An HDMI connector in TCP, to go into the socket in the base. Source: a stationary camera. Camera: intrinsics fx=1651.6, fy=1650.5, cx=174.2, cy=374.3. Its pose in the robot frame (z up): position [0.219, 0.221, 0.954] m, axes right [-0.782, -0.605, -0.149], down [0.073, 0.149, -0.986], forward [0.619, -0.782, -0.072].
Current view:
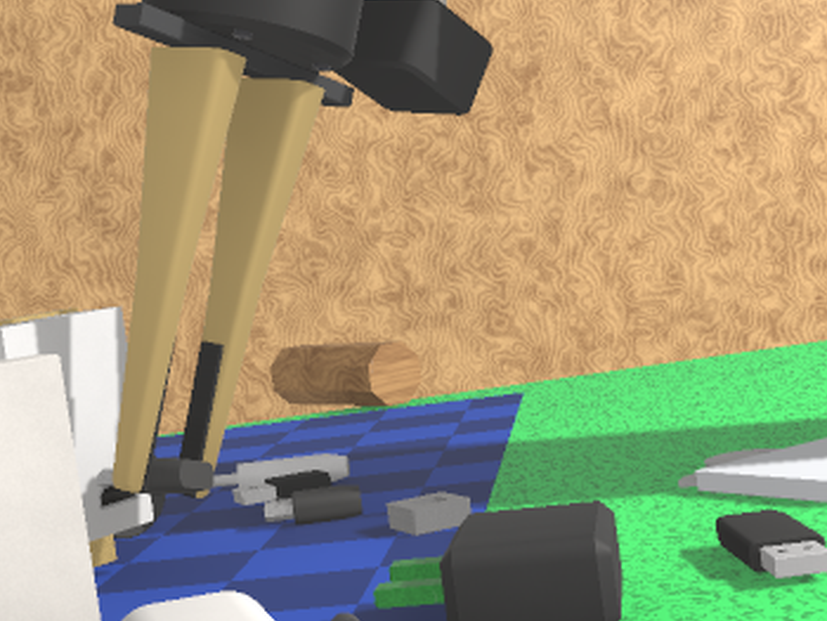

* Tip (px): (112, 478)
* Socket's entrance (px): (117, 493)
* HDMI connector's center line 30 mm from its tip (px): (197, 474)
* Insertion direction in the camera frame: [-0.75, 0.07, 0.66]
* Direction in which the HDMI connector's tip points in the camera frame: [-0.79, 0.07, 0.61]
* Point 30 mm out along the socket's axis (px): (197, 491)
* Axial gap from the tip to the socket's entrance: 2.6 mm
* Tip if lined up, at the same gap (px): (124, 492)
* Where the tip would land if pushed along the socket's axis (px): (106, 478)

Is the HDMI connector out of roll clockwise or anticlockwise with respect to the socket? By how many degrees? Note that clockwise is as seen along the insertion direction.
Clockwise, 15°

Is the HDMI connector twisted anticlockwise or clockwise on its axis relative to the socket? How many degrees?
Clockwise, 15°

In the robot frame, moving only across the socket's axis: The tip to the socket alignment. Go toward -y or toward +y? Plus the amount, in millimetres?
-y, 3.8 mm

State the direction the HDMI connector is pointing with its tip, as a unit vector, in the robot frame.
[1.00, 0.02, 0.00]

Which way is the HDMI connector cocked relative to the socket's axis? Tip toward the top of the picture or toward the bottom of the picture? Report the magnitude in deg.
0°

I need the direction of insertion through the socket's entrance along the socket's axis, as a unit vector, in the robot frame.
[1.00, -0.05, 0.00]

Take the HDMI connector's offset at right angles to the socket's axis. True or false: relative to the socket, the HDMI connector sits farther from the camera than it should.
False

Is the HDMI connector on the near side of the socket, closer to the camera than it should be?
Yes
